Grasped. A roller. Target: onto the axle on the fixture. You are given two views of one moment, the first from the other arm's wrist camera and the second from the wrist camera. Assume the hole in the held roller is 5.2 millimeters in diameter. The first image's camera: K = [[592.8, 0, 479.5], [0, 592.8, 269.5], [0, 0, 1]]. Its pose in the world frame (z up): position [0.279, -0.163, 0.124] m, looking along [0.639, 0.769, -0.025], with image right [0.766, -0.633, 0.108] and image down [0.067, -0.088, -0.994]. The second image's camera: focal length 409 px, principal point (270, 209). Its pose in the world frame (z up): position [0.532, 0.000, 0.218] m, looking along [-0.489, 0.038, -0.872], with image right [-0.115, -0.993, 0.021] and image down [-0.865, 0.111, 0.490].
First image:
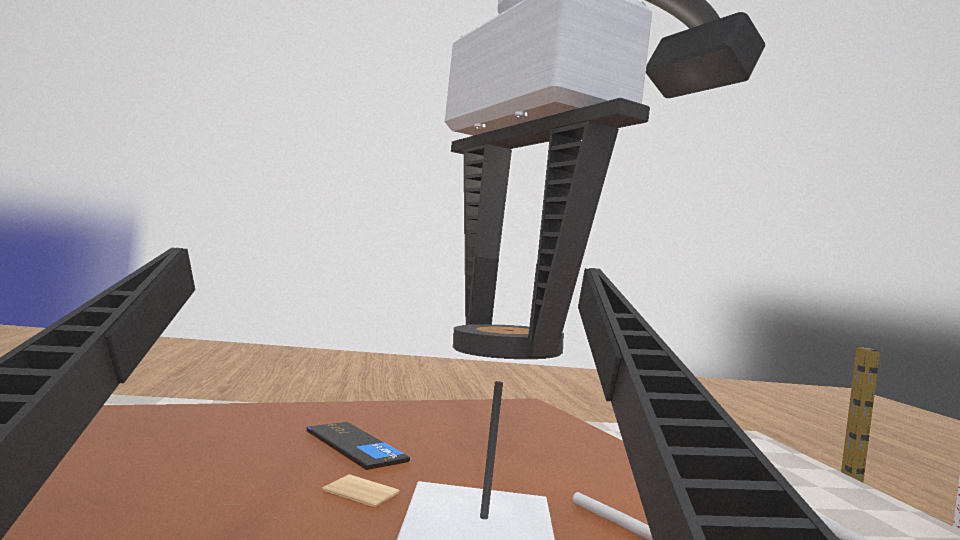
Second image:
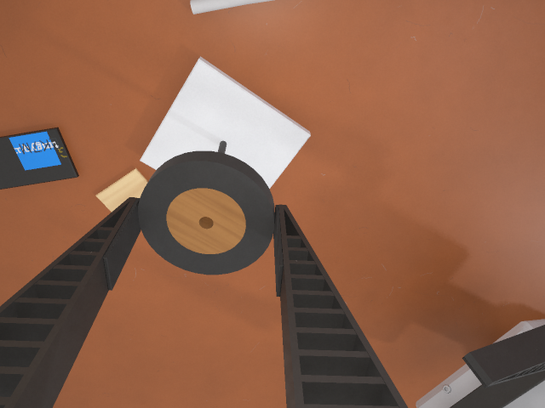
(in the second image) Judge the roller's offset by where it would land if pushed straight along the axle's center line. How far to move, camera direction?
2.1 mm away from the camera.
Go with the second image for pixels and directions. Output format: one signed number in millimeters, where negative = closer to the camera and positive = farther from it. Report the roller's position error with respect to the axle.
-2.1
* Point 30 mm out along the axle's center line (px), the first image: (506, 315)
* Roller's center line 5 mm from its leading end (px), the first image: (508, 339)
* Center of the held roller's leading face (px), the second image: (210, 209)
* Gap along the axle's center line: 14.4 mm
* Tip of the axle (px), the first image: (498, 382)
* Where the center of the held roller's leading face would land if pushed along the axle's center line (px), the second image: (214, 192)
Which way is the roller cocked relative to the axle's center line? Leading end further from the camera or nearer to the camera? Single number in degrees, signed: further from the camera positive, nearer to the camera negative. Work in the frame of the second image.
-3.1
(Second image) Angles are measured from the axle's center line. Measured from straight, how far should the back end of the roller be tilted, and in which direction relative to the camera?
3.1°, toward the camera
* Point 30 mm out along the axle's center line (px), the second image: (202, 236)
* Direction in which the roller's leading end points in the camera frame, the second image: [0.03, -0.53, 0.85]
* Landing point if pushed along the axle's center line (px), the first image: (503, 382)
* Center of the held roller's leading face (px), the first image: (507, 350)
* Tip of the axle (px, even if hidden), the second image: (211, 196)
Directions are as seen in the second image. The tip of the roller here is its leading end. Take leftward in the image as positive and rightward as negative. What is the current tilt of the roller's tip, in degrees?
-2.1°
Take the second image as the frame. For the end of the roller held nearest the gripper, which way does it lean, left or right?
left
